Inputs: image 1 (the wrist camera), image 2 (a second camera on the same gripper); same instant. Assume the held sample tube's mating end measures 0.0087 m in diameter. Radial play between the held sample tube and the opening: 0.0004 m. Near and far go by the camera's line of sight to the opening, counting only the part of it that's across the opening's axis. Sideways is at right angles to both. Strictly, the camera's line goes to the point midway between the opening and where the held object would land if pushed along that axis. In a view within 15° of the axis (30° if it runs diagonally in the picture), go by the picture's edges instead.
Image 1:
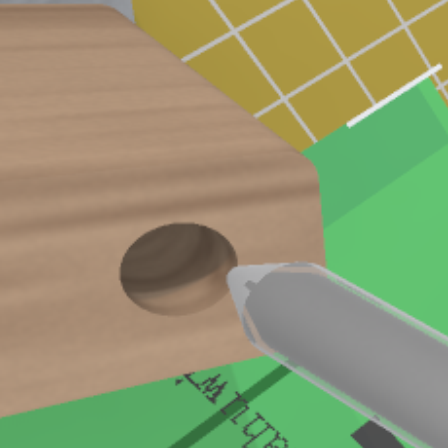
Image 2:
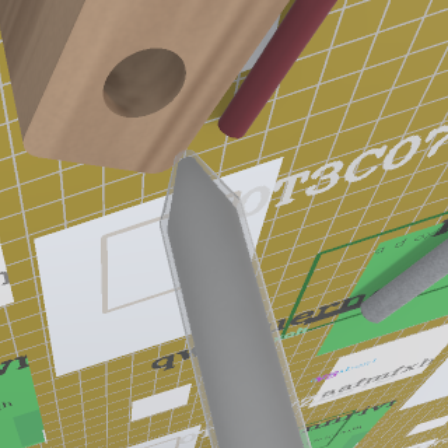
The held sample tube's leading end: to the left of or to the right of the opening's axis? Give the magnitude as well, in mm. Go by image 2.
1.6 mm right
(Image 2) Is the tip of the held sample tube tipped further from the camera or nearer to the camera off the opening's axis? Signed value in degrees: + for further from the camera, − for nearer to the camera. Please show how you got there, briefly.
If it were straight, the held sample tube would be seen about 48° from end-on
It's seen about 56° from end-on
Its back end leans 56 - 48 = 8° further from the camera, so its tip points nearer to the camera
So: -8
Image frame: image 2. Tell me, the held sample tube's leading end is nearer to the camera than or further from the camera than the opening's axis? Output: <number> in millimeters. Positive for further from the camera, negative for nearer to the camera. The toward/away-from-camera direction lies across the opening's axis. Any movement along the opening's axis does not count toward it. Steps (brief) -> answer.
Image 2: tip at (184,156), opening at (144,84)
Image 1: tip at (239,277), opening at (181,270)
Let g be the gap along the axis, d the offset away from image 2's camera, and s the offset to the right in image 2
s ≈ 1.6 mm
In image 2 it looks 8.9 mm out along the axis: 0.68 g + 0.73 d - 0.01 s = 8.9
In image 1 it looks -2.9 mm across the axis (down is positive): -0.97 d + 0.23 s = -2.9
Solving: g = 9.5 mm, d = 3.4 mm
So: 3.4
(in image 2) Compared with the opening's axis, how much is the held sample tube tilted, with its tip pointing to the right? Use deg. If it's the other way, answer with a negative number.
4
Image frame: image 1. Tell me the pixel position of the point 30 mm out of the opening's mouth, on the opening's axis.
(342,429)
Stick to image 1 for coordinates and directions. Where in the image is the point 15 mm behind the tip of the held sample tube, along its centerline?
(348,341)
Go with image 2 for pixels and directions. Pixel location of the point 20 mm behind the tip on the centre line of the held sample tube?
(226,315)
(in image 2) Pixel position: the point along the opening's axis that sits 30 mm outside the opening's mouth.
(213,293)
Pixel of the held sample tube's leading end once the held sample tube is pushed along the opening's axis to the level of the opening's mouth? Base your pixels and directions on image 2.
(164,99)
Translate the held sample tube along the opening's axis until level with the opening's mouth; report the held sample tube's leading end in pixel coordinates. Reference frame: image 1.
(192,233)
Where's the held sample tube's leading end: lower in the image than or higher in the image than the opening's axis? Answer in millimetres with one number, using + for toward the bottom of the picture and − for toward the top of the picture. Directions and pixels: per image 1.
-3.0
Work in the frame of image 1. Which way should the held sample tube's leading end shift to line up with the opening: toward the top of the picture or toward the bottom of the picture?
Down
